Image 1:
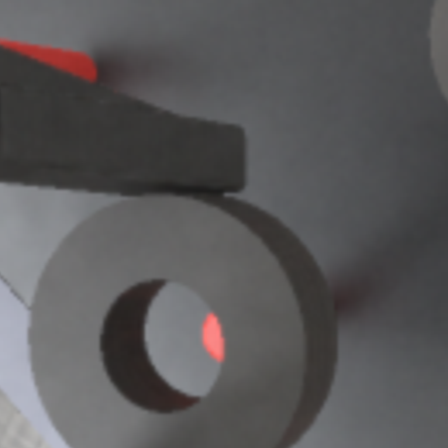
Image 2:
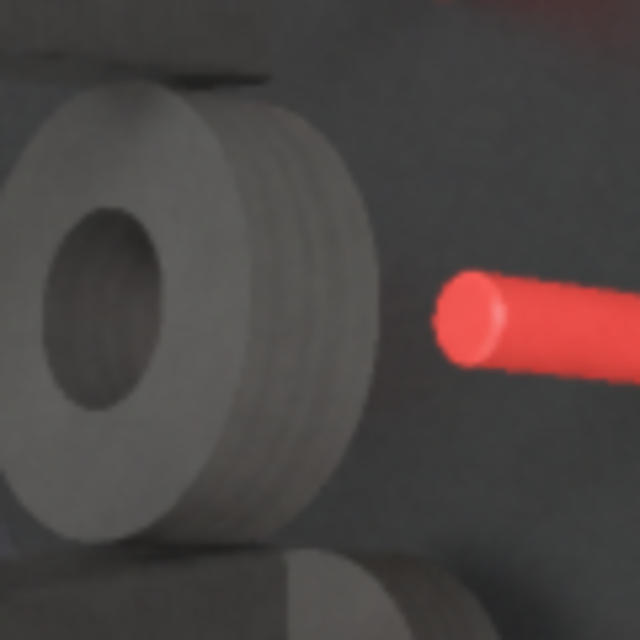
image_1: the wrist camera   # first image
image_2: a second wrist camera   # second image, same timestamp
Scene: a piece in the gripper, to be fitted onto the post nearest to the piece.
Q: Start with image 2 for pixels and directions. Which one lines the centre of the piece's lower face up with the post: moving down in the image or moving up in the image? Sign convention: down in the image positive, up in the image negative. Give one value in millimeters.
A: -2.3
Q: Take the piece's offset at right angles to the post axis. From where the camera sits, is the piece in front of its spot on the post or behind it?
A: behind
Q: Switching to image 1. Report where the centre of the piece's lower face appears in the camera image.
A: (201, 335)
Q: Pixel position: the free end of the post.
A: (226, 335)
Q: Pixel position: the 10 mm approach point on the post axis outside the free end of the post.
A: (195, 344)
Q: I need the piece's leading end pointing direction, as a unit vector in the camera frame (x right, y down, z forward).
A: [0.45, -0.07, 0.89]
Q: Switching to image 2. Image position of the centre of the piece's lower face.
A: (227, 322)
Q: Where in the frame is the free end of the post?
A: (463, 317)
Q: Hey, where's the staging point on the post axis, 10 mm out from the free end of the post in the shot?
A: (365, 305)
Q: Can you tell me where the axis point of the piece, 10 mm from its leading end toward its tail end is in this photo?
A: (115, 310)
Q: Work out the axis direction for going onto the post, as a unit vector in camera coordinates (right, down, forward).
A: [0.82, 0.11, 0.57]
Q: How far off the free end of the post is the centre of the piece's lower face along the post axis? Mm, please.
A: 18.9 mm
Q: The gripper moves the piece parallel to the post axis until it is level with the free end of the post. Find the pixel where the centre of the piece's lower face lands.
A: (418, 343)
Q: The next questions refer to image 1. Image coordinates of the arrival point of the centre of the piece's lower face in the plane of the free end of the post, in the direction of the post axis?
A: (260, 318)
